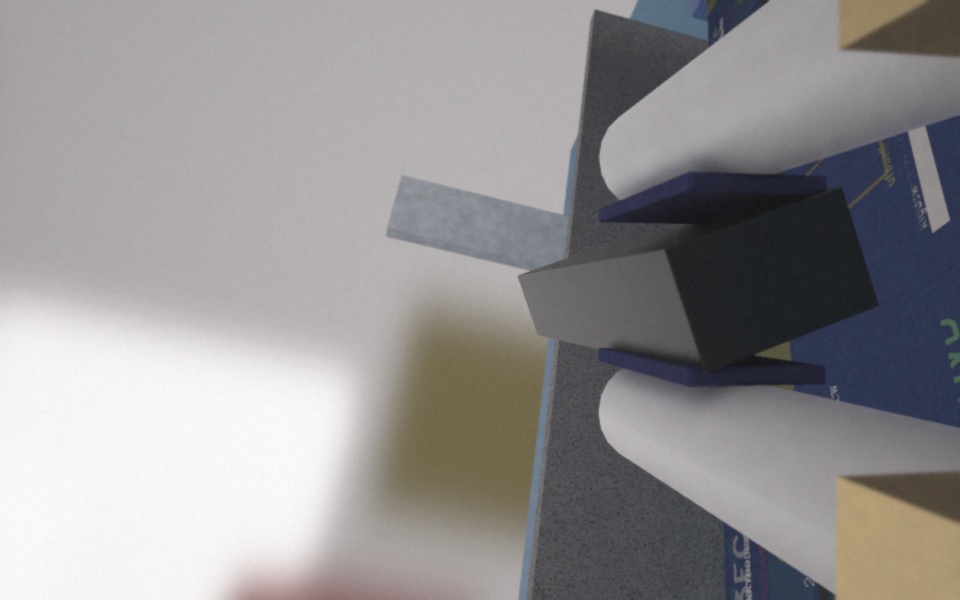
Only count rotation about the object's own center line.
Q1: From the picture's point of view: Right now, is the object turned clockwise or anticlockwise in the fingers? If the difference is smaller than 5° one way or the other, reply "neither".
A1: anticlockwise
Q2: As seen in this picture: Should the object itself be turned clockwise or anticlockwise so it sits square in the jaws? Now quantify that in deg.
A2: clockwise, 19.4°
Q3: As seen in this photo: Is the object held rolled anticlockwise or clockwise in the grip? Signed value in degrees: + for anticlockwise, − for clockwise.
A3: 19.4
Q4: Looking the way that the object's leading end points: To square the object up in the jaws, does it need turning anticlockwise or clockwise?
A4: clockwise
